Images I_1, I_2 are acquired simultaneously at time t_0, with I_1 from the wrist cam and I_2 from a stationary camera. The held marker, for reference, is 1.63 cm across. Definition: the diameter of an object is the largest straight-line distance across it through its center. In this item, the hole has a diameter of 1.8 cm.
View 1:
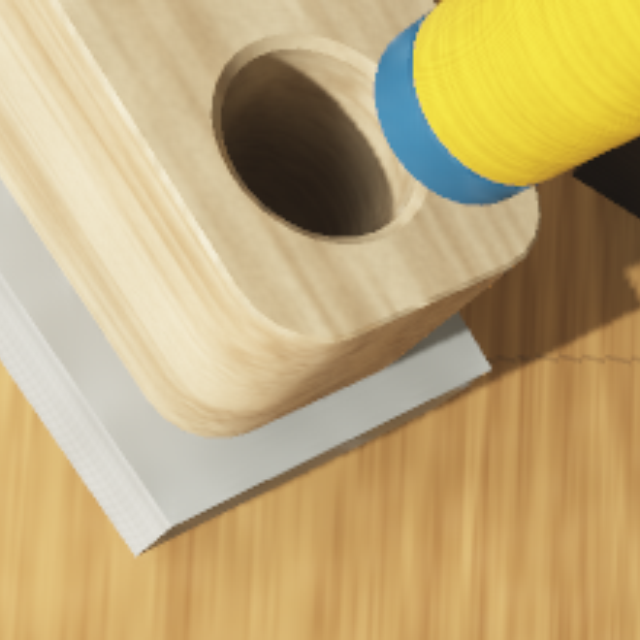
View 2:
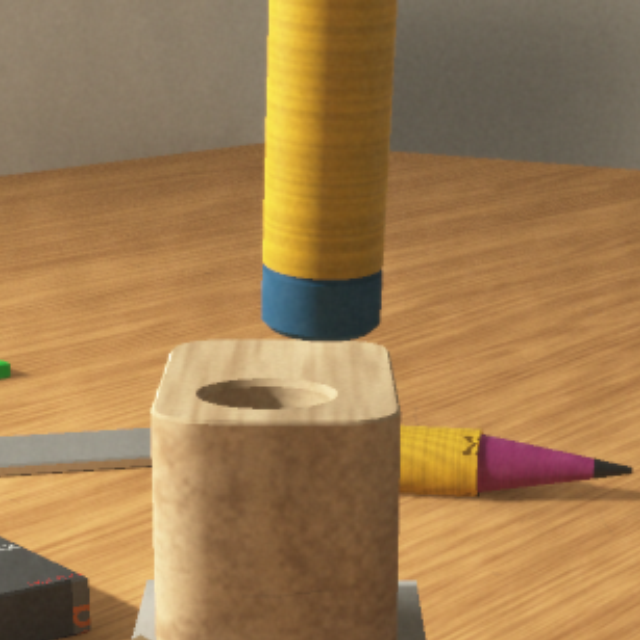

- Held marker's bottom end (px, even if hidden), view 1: (455, 118)
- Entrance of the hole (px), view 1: (325, 139)
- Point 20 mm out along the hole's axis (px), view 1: (393, 48)
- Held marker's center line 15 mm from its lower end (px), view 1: (535, 70)
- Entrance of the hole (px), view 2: (266, 393)
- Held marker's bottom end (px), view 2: (320, 325)
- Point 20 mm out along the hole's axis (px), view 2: (266, 250)
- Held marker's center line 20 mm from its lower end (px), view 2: (326, 180)
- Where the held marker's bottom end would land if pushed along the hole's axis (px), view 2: (320, 400)
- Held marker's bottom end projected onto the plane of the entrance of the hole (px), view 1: (417, 159)
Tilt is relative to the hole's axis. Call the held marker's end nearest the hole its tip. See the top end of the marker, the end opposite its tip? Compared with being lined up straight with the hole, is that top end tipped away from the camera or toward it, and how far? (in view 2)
Toward the camera, 7.7 degrees.
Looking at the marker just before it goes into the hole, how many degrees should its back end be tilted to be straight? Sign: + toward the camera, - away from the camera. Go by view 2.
-7.7°
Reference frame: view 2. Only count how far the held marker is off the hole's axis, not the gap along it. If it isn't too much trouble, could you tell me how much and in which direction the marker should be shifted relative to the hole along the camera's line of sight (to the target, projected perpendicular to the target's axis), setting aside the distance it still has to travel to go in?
4.6 mm away from the camera
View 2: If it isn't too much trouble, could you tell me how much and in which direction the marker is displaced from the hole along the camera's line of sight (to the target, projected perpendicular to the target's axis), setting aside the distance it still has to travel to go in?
4.6 mm toward the camera
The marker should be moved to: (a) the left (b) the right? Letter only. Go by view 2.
a
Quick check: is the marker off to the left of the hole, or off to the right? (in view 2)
It's off to the right.
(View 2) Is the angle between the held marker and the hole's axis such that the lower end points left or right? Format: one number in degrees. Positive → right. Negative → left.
-1.8
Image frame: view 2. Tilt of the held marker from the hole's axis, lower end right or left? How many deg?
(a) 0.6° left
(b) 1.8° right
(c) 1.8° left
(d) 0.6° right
c
